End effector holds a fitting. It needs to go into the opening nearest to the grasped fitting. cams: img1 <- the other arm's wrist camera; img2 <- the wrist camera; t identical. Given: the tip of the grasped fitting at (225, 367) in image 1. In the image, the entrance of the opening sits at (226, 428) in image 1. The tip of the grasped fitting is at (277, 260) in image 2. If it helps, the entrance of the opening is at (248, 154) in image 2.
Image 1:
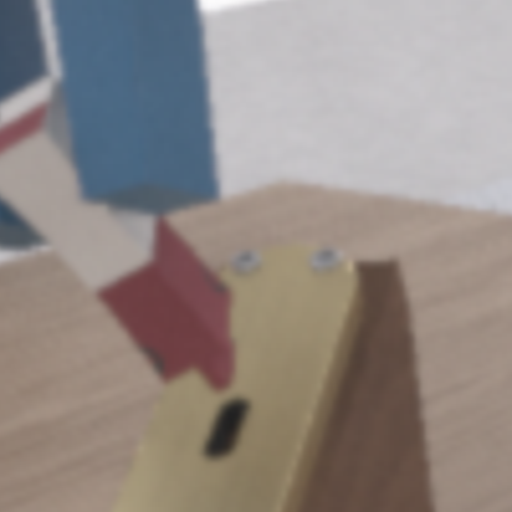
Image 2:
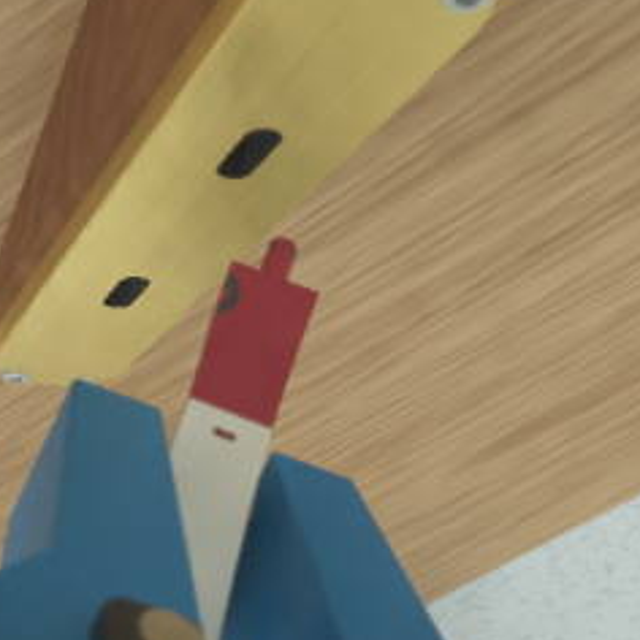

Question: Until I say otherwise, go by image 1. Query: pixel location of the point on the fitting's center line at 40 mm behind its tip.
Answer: (24, 131)
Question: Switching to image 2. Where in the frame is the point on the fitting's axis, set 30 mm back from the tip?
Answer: (193, 520)
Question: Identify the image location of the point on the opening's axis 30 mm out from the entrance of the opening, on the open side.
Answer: (260, 412)
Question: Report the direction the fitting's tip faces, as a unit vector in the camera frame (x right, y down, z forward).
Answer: [0.32, -0.73, 0.60]
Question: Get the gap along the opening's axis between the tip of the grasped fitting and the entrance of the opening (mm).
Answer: 12.1 mm
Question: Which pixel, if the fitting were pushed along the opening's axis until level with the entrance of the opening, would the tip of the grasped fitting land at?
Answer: (271, 166)
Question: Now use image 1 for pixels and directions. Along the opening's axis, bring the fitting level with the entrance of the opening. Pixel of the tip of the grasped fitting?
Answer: (250, 435)
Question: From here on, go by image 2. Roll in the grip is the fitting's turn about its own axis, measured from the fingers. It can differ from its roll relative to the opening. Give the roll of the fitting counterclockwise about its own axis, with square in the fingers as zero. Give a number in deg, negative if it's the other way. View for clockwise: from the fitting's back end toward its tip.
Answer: 15
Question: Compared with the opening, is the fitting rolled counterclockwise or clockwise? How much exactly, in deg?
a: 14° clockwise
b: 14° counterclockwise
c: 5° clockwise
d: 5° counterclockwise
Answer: b
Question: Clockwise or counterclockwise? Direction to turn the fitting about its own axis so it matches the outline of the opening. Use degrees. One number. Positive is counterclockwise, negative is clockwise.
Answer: -14
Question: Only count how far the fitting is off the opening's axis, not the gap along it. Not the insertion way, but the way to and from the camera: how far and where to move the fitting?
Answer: 3.0 mm closer to the camera
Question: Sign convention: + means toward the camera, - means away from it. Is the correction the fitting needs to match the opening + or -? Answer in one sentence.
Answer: The correction is +.
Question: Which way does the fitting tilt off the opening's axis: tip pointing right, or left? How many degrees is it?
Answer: Right, 19°
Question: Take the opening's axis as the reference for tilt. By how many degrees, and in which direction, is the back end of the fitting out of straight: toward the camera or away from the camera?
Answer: 7°, toward the camera
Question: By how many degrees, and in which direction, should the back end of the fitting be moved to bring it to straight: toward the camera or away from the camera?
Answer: 7°, away from the camera
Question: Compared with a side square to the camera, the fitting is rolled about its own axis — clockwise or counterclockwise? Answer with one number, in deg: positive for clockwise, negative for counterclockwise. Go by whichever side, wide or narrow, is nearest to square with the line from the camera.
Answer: 3
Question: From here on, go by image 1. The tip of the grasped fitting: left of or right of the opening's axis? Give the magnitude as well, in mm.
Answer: Right, 2.6 mm
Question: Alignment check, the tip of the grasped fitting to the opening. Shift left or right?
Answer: Left
